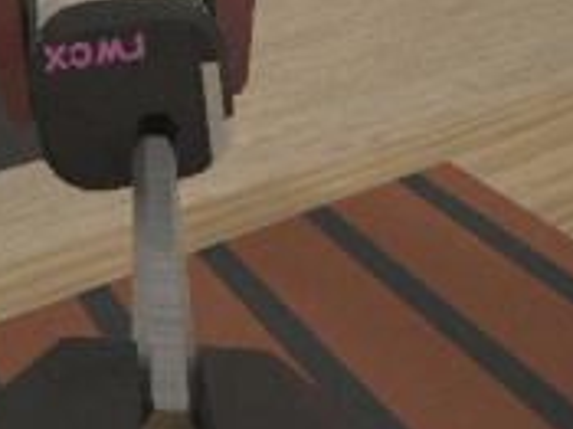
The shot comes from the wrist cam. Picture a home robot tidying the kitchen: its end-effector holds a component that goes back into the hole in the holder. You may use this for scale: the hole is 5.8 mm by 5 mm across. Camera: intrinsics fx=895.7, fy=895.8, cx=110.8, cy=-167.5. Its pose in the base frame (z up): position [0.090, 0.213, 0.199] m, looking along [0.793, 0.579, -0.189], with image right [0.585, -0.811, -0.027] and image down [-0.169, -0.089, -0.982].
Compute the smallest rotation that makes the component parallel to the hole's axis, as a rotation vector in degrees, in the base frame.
[0, 0, 6]
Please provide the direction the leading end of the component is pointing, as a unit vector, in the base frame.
[0.82, 0.56, -0.10]
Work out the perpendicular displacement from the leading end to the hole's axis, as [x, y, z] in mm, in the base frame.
[0.5, -0.3, 1.7]
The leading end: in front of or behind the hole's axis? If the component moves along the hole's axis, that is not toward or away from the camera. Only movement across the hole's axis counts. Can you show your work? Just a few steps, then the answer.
Leading end at [154, 152], hole at [156, 133]
Gap along the axis ≈ 1.6 mm
Pushed straight in, it lands at [152, 147]
Its miss has a component of 11.6 px away from the viewer
Scale that way ≈ 7.4 px/mm
Offset = 11.6 / 7.4 = 1.6 mm
So: behind
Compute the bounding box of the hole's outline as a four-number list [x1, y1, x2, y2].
[135, 114, 177, 153]
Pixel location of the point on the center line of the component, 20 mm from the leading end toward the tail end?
[158, 237]
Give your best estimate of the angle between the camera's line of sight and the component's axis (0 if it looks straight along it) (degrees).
25
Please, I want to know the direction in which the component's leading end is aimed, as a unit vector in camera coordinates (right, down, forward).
[0.02, -0.09, 1.00]
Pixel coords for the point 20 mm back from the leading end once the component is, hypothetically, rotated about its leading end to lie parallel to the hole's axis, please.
[178, 236]
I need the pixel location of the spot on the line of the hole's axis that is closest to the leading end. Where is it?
[157, 139]
